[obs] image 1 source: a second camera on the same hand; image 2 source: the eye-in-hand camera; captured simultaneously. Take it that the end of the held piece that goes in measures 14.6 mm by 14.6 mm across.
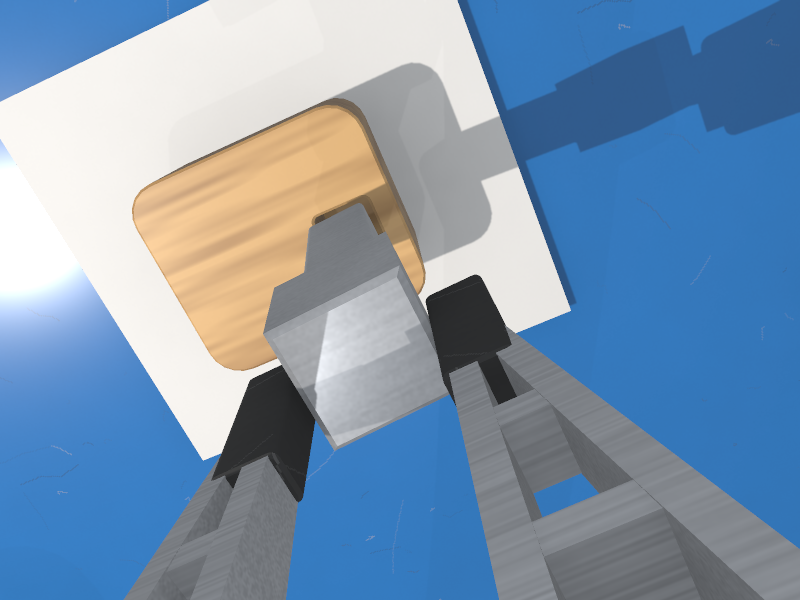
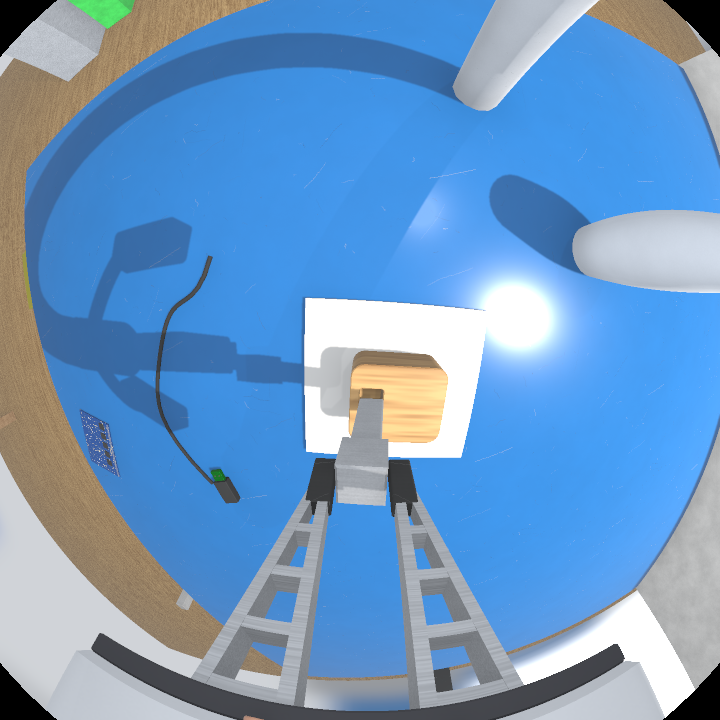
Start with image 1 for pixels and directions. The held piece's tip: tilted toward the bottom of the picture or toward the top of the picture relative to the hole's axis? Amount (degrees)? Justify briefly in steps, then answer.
Tip at [347, 241]
50 mm back along its center line: [357, 306]
If it were straight, that would be at [337, 314]
The difference has a component of 7.0 px toward the top of the picture
At about 5.46 px/mm, that's 7.0 / 5.46 = 1.3 mm
Its tail end leans asin(1.3 / 50) = 1° that way, so its tip points toward the bottom of the picture
=> 1° down

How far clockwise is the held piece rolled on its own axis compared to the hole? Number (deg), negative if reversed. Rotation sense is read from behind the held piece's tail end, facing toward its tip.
-3

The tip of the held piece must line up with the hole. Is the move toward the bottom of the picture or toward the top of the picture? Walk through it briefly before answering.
Tip at [347, 241], hole at [351, 234]
Gap along the axis ≈ 11.3 mm
Pushed straight in, it lands at [349, 230]
Its miss has a component of 4.0 px toward the top of the picture
Scale that way ≈ 3.77 px/mm
Offset = 4.0 / 3.77 = 1.1 mm
=> down

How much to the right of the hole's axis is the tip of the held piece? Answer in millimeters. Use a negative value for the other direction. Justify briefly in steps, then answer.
Tip at [347, 241], hole at [351, 234]
Gap along the axis ≈ 11.3 mm
Pushed straight in, it lands at [349, 230]
Its miss has a component of 2.2 px to the left
Scale that way ≈ 3.87 px/mm
Offset = 2.2 / 3.87 = 0.6 mm
=> -0.6

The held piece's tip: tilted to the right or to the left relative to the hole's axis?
left

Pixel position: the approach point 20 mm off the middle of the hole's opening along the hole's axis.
[349, 254]

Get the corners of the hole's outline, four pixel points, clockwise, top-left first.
[312, 219], [366, 195], [390, 248], [337, 271]

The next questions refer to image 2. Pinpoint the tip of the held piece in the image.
[371, 409]

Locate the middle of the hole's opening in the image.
[371, 399]

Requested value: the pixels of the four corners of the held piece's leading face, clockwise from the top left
[360, 398], [382, 399], [381, 418], [360, 417]

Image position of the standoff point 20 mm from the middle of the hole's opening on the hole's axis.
[371, 413]

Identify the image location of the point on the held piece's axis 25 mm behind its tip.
[368, 428]

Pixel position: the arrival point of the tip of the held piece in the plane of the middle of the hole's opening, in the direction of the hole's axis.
[371, 401]
